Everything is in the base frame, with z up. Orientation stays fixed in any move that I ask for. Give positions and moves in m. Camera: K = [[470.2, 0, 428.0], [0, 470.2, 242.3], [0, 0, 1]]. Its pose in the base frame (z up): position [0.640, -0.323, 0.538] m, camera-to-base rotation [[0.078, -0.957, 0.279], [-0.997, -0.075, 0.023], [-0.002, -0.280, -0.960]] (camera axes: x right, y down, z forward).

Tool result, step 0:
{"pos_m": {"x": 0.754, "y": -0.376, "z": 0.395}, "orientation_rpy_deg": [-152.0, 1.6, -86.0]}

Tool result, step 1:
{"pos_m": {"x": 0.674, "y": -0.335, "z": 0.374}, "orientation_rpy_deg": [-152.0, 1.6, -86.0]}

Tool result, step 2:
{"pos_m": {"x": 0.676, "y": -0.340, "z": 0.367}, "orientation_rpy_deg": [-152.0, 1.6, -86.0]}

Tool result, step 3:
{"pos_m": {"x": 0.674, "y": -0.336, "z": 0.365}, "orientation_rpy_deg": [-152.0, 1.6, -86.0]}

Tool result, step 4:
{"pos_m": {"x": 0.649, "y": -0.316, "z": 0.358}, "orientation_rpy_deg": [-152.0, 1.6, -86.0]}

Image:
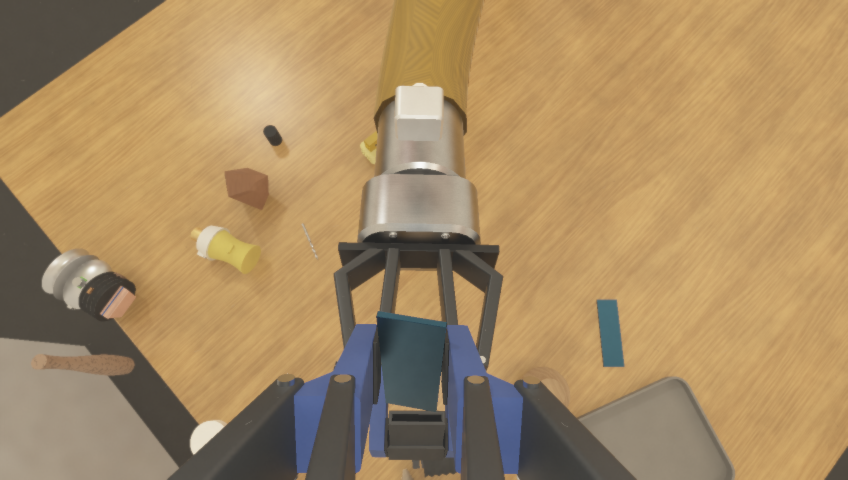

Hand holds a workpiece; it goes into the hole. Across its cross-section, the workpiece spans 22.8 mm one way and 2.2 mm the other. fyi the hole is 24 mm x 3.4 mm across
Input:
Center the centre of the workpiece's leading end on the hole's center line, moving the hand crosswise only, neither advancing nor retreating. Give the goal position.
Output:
{"x": 0.652, "y": -0.319, "z": 0.357}
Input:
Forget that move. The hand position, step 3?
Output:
{"x": 0.674, "y": -0.336, "z": 0.365}
